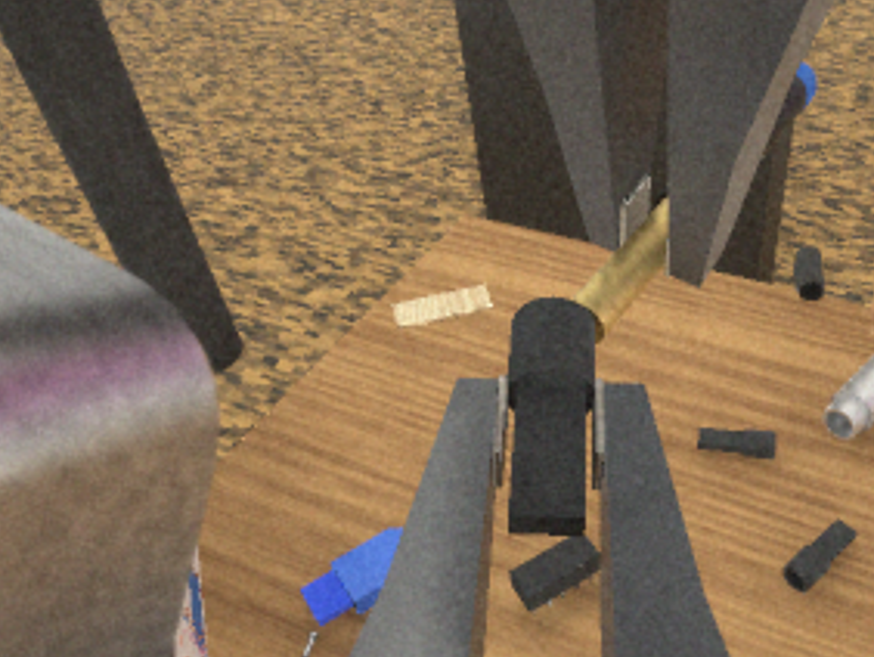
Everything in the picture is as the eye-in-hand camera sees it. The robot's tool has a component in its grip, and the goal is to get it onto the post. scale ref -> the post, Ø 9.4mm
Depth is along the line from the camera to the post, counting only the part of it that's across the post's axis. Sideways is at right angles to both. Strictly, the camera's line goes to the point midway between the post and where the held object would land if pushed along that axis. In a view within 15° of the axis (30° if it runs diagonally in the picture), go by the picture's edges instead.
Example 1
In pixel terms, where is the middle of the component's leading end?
[553, 325]
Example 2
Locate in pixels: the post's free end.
[582, 324]
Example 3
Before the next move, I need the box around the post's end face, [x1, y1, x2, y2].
[561, 303, 604, 344]
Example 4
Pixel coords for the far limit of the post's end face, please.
[572, 335]
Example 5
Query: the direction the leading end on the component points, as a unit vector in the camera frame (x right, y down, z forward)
[0.00, -0.74, 0.68]
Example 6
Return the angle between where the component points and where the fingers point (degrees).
0
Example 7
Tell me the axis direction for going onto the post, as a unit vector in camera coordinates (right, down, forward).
[0.51, -0.59, 0.62]
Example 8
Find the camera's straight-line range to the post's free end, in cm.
15.3 cm
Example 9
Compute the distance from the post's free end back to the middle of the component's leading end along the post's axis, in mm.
3.9
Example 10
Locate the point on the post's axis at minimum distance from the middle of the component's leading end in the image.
[572, 336]
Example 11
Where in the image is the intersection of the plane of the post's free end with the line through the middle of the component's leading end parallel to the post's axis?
[563, 313]
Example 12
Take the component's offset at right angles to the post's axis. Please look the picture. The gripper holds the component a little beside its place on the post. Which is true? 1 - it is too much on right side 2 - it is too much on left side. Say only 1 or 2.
2
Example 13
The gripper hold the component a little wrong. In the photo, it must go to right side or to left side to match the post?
Right side
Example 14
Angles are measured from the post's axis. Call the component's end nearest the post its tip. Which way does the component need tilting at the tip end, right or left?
Right
